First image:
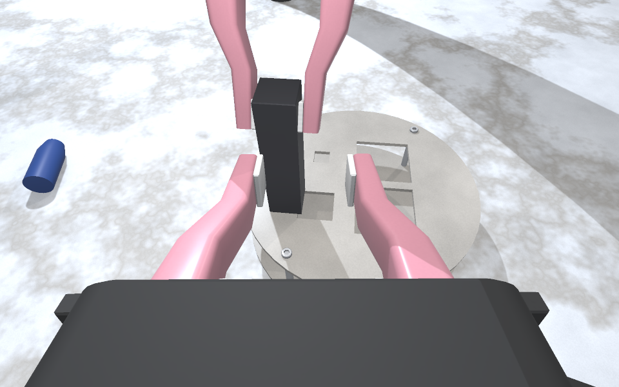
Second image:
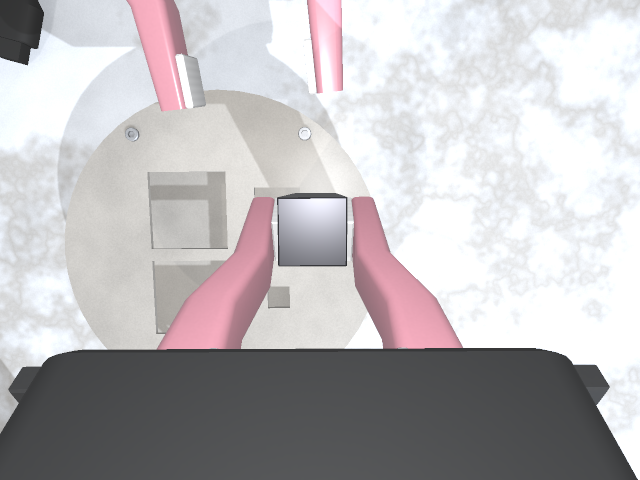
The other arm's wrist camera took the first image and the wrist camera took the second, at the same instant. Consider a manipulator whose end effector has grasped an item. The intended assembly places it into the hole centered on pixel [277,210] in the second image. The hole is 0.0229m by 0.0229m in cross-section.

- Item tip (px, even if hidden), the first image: (287, 200)
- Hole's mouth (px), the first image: (316, 205)
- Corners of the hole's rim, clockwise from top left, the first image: (301, 190), (334, 193), (332, 220), (296, 218)
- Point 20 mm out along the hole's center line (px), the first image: (316, 185)
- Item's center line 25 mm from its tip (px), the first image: (285, 176)
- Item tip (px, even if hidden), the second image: (315, 213)
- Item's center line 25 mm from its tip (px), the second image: (314, 217)
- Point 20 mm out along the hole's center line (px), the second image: (272, 212)
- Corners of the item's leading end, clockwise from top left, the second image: (295, 194), (335, 193), (335, 233), (295, 233)
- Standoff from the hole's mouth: 0.2 mm
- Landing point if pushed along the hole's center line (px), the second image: (315, 213)
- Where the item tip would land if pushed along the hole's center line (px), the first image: (288, 200)
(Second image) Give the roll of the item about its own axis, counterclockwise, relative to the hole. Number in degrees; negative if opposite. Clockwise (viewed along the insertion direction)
0
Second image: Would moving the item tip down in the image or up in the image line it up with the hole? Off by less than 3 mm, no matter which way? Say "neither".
neither
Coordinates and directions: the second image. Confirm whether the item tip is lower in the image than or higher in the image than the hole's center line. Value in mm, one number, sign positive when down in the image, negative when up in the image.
1.7
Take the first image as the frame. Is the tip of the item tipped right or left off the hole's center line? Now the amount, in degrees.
0°
